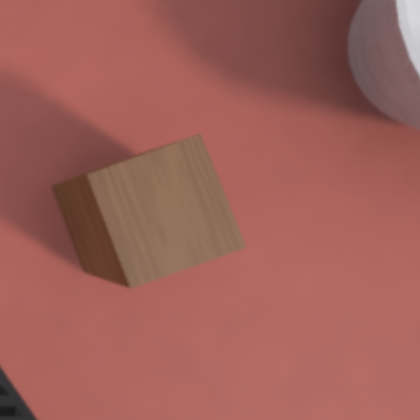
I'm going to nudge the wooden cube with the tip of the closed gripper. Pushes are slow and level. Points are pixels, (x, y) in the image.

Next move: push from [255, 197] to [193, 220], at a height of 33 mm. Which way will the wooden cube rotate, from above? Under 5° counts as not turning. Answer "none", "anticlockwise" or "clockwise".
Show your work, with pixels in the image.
In the image, it goes mostly left.
The center of mass is at [134, 212]. Projected to the push's height, it's at [145, 211].
The push's line passes below the center of mass.
Pushing left, below the center of mass, turns it clockwise.
Answer: clockwise
